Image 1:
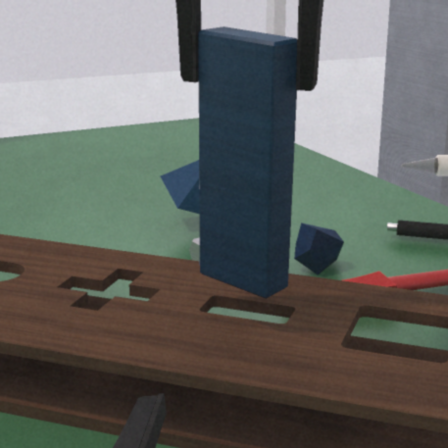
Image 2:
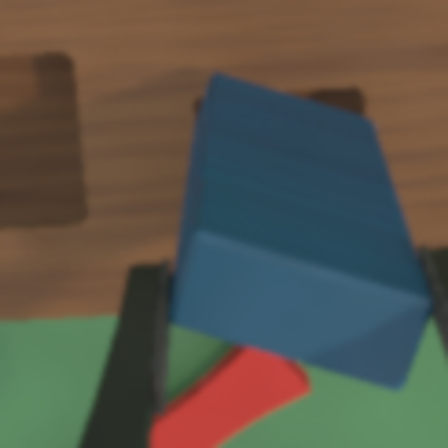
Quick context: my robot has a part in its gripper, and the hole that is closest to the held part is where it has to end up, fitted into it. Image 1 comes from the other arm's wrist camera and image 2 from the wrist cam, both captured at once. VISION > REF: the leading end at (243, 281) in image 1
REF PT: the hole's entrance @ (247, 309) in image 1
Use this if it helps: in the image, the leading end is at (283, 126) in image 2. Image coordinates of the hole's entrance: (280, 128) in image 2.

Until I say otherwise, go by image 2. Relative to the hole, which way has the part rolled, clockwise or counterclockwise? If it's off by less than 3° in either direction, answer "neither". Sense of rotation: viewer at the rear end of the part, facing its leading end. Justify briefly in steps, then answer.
Across its leading end, its midline runs from (207, 103) to (358, 149)
Matched to the hole, that would run from (203, 130) to (362, 122)
So it's rolled about 21° clockwise
Final answer: clockwise
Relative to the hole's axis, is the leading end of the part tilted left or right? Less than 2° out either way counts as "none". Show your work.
Leading end at (283, 126)
50 mm back along its center line: (292, 225)
If it were straight, that would be at (301, 234)
The difference has a component of 8.2 px left
At about 7.2 px/mm, that's 8.2 / 7.2 = 1.1 mm
Its rear end leans asin(1.1 / 50) = 1° that way, so its leading end points right
Final answer: none
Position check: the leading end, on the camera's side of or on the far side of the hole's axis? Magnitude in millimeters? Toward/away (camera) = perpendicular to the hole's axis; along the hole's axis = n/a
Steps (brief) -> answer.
Image 2: leading end at (283, 126), hole at (280, 128)
Image 1: leading end at (243, 281), hole at (247, 309)
Let g be the gap along the axis, d the offset away from image 2's camera, and s the offset to the right in image 2
s ≈ 0.6 mm
In image 2 it looks -0.2 mm out along the axis: 0.31 g + 0.95 d = -0.2
In image 1 it looks 9.4 mm out along the axis: 0.9 g + 0.42 d + 0.09 s = 9.4
Solving: g = 12.4 mm, d = -4.2 mm
Final answer: 4.2 mm to the camera's side
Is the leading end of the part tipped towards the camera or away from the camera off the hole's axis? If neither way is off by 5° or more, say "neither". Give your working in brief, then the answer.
If it were straight, the part would be seen about 18° from end-on
It's seen about 16° from end-on
Its rear end leans 18 - 16 = 2° towards the camera, so its leading end points away from the camera
Final answer: neither
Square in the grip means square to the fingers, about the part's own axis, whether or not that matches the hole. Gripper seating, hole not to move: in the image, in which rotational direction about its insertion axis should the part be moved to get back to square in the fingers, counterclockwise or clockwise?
Counterclockwise
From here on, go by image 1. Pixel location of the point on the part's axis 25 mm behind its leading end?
(244, 211)
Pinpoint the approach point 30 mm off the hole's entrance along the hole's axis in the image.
(248, 227)
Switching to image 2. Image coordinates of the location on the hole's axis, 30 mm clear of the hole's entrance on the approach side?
(289, 184)
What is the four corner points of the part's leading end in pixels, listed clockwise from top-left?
(216, 75), (368, 122), (349, 176), (198, 130)
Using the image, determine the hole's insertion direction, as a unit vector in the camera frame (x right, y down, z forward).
[0.00, -0.27, 0.96]
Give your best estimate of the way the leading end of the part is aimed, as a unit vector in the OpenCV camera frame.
[0.03, -0.25, 0.97]
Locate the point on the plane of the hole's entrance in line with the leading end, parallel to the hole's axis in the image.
(279, 106)
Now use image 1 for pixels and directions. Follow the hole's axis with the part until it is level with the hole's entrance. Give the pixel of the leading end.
(243, 314)
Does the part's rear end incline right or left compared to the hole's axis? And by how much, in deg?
1° right
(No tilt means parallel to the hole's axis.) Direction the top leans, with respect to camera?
Toward the camera.
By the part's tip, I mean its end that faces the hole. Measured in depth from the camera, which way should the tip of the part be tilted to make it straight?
Toward the camera
